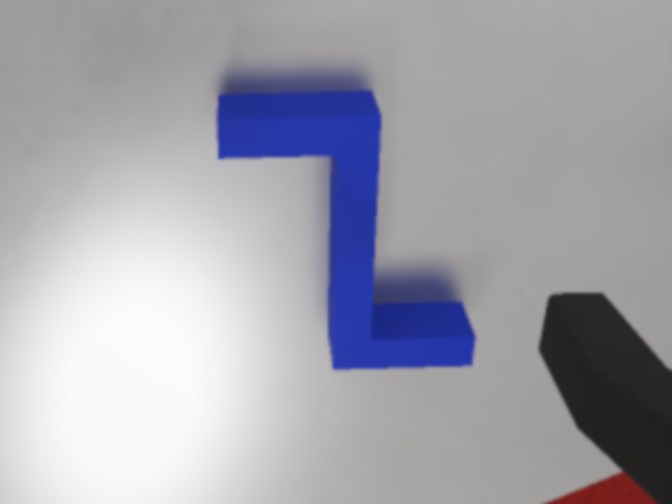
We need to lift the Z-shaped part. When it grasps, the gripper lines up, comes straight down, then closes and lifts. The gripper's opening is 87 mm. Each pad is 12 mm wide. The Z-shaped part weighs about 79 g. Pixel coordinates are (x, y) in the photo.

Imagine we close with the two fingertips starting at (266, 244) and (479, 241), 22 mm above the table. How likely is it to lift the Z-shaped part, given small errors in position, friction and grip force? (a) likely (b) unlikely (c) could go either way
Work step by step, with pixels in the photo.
Way in: clear.
The fingers overlap it by 4 mm from their tips.
Width at the pads: 15 mm
Once gripped, the pads press on it head-on.
Weight: about 79 g
Center of mass: (351, 236), 3 mm horizontally from the middle of where it's gripped
The pads can hold that.
Answer: a
